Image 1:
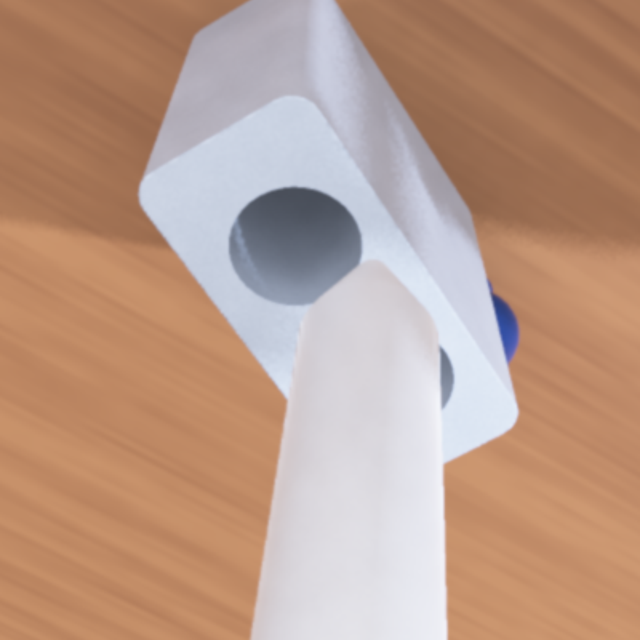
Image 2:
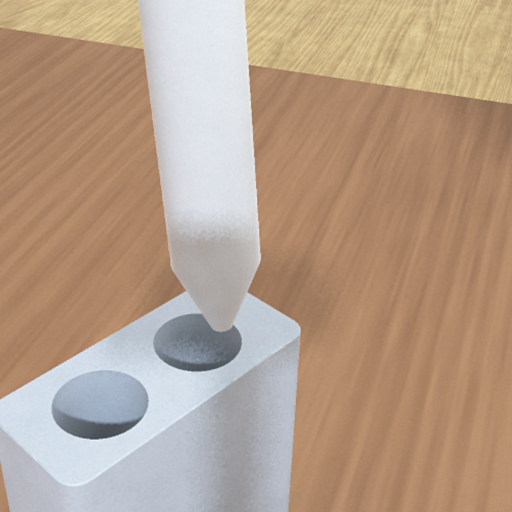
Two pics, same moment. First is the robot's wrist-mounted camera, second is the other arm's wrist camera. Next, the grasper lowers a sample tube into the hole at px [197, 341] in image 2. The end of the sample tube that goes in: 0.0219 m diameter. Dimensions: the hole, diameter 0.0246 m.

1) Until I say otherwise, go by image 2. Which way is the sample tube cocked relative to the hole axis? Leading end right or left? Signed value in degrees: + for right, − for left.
4
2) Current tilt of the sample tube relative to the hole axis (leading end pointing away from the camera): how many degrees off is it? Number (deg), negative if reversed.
-3
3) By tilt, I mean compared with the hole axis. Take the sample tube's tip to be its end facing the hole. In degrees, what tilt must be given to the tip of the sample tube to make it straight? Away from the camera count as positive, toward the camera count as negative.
+3°
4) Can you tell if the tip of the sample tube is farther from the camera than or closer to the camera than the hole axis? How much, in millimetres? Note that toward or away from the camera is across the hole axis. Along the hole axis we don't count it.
12.6 mm closer
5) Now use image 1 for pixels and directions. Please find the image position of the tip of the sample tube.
[373, 272]
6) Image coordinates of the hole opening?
[295, 247]
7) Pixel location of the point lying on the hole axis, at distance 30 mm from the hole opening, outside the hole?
[289, 335]
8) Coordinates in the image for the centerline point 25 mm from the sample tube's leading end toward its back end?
[367, 363]
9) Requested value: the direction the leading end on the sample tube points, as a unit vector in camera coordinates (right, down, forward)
[0.04, -0.43, 0.90]
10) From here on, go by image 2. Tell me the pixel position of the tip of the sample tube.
[221, 325]
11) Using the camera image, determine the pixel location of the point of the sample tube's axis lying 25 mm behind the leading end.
[213, 241]
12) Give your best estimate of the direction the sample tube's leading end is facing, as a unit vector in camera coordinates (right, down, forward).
[0.08, 0.86, 0.51]
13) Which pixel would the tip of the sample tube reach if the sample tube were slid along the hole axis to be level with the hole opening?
[221, 372]
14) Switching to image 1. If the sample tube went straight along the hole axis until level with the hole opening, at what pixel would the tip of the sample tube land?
[370, 229]
